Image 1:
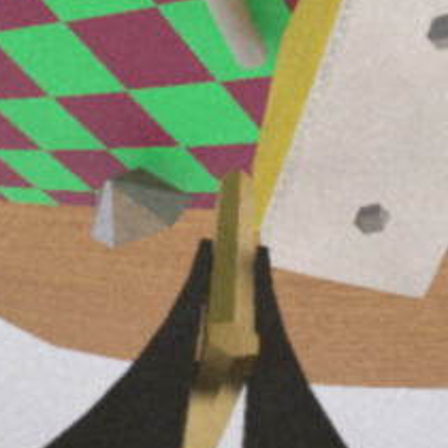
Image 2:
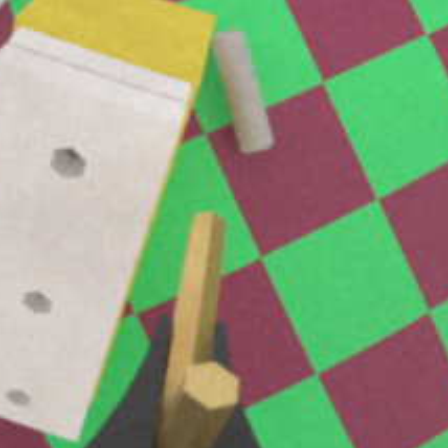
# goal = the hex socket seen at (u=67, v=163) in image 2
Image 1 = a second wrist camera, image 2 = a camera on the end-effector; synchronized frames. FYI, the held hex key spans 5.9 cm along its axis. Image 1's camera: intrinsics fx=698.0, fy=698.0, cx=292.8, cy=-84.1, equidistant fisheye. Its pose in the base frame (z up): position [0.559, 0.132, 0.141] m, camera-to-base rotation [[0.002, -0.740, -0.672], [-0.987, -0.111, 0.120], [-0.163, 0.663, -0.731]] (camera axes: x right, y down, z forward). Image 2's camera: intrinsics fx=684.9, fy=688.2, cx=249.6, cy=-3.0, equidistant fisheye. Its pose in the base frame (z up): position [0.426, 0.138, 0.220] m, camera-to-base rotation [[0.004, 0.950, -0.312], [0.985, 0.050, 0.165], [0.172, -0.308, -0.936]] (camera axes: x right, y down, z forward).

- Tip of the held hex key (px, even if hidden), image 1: (235, 183)
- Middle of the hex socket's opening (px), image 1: (371, 219)
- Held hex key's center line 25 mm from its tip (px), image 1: (232, 246)
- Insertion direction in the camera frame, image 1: [-0.05, -0.08, 1.00]
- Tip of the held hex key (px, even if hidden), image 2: (208, 223)
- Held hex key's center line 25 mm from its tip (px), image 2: (195, 311)
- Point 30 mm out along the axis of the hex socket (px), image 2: (21, 259)
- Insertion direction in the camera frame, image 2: [0.04, -0.34, 0.94]
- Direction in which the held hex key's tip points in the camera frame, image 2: [0.04, -0.34, 0.94]
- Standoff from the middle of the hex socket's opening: 3.0 mm
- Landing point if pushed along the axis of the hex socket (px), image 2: (209, 214)
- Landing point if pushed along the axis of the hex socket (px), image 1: (236, 177)
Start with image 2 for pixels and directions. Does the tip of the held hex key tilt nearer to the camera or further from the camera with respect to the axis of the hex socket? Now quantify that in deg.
0.0°
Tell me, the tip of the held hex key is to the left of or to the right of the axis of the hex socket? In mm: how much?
30.8 mm right
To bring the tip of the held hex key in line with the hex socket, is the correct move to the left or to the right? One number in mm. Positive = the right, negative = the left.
-30.8
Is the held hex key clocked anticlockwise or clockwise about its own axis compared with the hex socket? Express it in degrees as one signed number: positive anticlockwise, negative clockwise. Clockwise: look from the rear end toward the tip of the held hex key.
0.6
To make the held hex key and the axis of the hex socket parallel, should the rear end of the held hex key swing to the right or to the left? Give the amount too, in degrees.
0.0°
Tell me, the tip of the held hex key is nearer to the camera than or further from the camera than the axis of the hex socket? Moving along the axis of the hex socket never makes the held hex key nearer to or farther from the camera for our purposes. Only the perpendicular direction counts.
Further
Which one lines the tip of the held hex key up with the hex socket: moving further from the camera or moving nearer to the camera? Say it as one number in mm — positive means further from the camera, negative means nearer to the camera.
-1.5
